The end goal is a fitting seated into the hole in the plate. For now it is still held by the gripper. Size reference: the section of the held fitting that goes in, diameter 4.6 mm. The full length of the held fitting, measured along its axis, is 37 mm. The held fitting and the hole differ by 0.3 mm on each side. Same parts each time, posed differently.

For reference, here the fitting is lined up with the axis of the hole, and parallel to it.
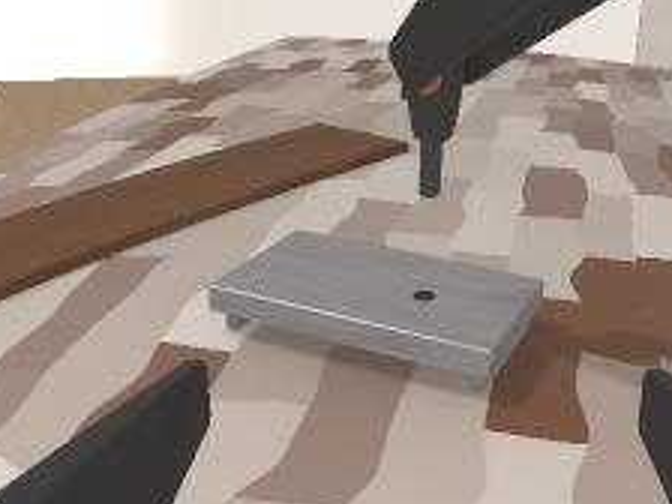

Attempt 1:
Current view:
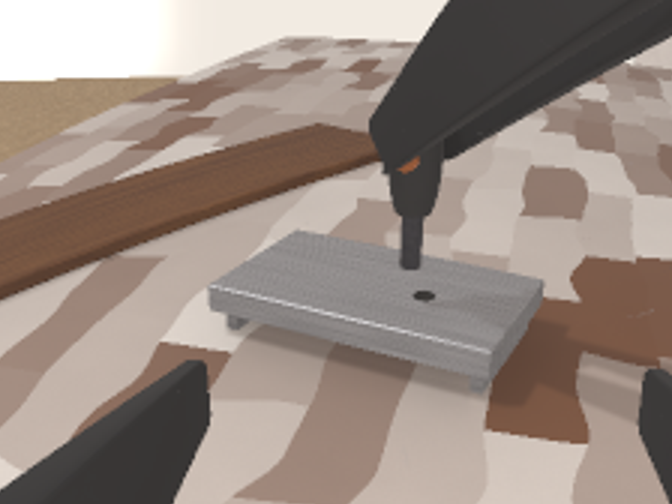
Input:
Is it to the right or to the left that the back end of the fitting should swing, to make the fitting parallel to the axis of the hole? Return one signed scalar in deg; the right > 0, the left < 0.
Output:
-1

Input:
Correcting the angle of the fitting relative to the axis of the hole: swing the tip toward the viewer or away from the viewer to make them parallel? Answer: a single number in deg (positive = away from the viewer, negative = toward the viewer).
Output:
-1

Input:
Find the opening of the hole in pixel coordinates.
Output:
(424, 295)

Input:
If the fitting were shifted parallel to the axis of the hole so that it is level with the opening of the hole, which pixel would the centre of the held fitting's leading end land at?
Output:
(408, 303)

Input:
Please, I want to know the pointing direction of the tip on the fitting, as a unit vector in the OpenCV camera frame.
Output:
[-0.07, 0.85, 0.52]

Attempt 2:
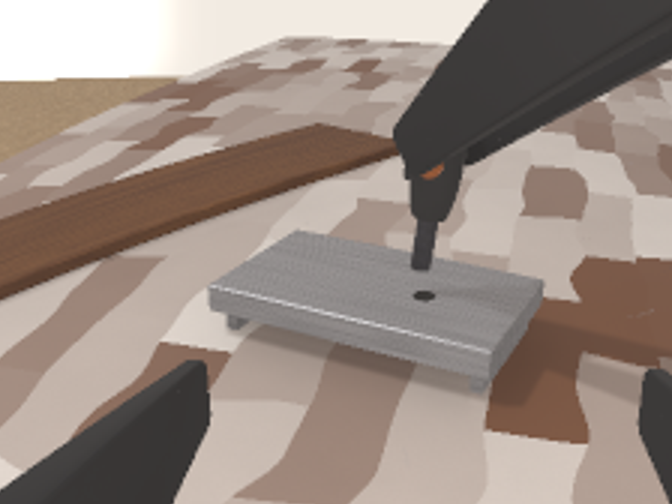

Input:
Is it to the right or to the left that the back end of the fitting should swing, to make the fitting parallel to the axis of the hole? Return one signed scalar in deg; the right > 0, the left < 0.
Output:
-6

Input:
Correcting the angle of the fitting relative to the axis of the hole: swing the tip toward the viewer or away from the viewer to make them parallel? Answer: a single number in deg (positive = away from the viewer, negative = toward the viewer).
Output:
-2

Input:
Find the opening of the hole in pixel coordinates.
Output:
(424, 295)

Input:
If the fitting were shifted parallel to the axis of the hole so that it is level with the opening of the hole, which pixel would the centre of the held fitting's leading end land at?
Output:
(419, 292)

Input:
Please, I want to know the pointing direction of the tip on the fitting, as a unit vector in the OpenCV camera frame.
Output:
[-0.17, 0.84, 0.52]

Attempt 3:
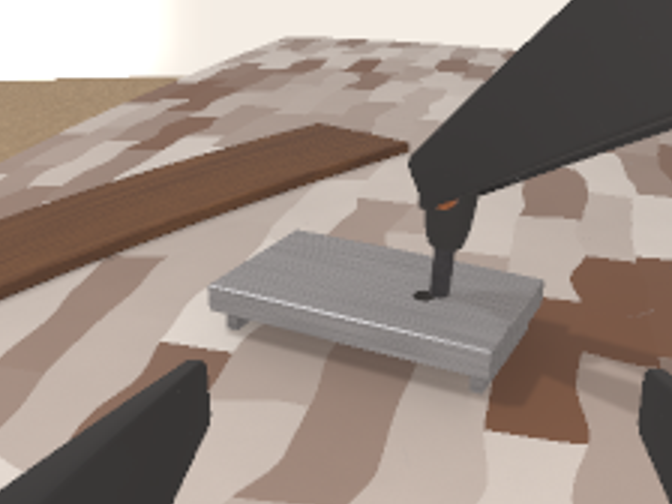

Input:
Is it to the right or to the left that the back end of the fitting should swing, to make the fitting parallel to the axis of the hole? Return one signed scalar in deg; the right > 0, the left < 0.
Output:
-3

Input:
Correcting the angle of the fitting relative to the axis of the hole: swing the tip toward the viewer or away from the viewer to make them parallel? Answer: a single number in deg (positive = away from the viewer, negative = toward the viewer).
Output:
-4

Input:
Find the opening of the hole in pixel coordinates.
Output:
(424, 295)

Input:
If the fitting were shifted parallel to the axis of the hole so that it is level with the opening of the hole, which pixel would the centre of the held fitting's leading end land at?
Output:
(439, 296)

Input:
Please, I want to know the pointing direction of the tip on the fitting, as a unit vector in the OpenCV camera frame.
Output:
[-0.12, 0.82, 0.56]

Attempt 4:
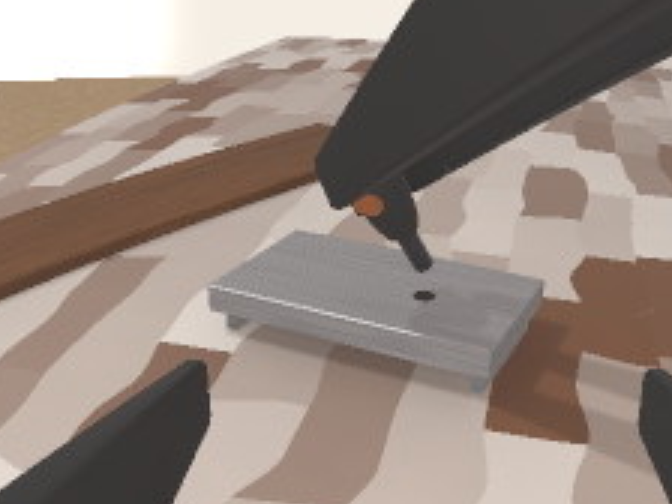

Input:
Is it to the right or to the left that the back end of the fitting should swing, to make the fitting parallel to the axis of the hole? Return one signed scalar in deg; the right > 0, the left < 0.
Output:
+23

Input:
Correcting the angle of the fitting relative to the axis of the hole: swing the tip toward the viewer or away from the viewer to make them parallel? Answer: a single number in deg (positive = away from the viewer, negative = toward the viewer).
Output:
-25

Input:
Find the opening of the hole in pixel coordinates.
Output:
(424, 295)

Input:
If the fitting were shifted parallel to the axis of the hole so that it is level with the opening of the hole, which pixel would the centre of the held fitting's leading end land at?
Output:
(422, 292)

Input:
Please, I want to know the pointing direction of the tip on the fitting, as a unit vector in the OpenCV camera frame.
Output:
[0.33, 0.53, 0.78]

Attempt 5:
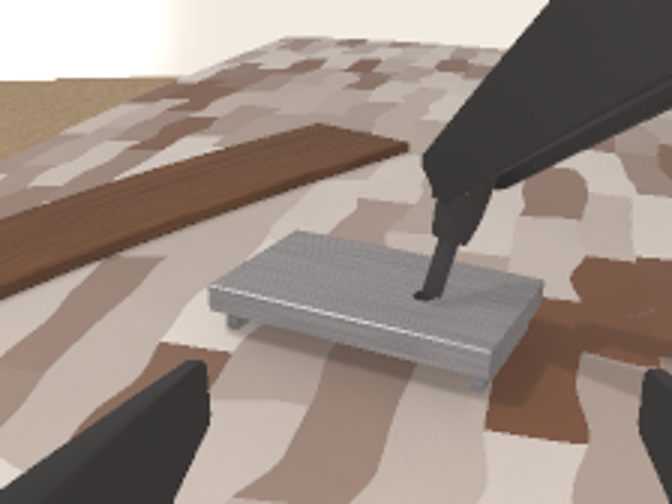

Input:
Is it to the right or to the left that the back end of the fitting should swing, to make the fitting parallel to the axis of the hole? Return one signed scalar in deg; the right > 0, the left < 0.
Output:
-15

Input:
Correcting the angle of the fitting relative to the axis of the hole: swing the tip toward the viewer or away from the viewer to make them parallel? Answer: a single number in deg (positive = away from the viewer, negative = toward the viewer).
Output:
+15

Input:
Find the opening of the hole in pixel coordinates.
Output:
(424, 295)

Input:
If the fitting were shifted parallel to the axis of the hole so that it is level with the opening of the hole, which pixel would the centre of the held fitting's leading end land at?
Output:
(430, 303)

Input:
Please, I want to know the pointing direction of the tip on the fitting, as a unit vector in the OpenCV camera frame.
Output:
[-0.31, 0.92, 0.24]

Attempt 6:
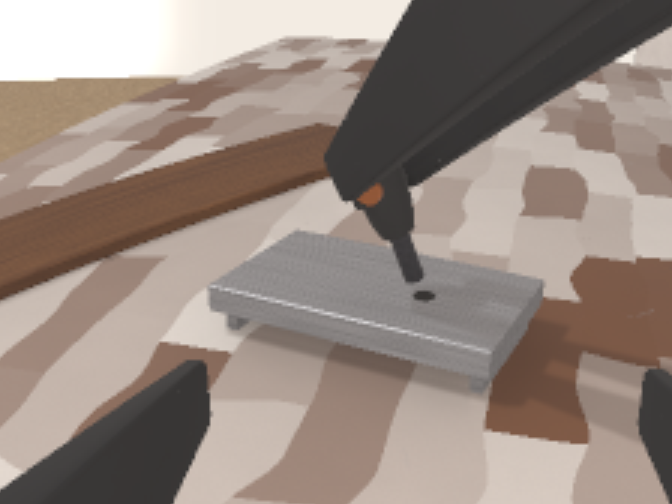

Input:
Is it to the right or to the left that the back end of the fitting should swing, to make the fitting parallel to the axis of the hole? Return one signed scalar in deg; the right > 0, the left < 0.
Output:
+19

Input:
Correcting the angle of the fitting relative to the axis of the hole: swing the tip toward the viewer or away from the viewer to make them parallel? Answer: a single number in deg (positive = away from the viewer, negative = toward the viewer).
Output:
-8

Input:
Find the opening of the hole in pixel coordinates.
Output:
(424, 295)

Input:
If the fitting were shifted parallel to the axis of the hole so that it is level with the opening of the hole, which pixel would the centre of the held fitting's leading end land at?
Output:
(414, 290)

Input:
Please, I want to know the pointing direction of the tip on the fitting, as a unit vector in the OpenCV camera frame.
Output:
[0.27, 0.75, 0.61]

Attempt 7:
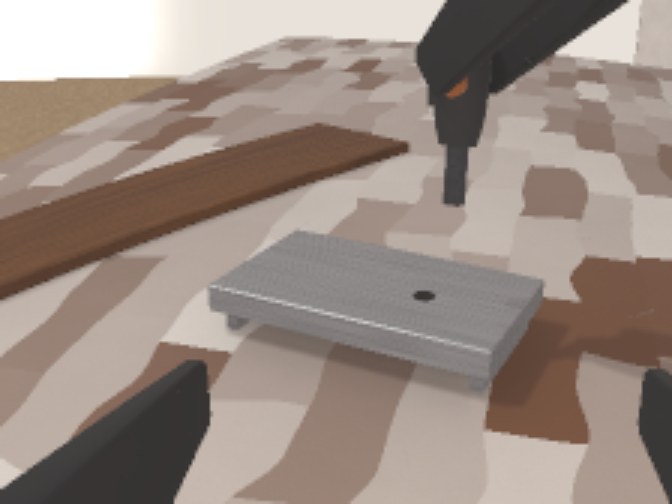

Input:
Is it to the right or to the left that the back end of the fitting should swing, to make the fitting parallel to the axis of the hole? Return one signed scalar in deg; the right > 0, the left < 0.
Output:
0

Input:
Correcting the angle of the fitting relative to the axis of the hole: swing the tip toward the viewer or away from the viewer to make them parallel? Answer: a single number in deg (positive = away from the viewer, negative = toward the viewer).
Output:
+8

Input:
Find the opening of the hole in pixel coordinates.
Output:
(424, 295)

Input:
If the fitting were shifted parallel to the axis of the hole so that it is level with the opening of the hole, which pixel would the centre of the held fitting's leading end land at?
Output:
(447, 303)

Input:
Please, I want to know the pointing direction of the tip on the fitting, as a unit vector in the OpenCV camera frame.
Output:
[-0.07, 0.92, 0.39]
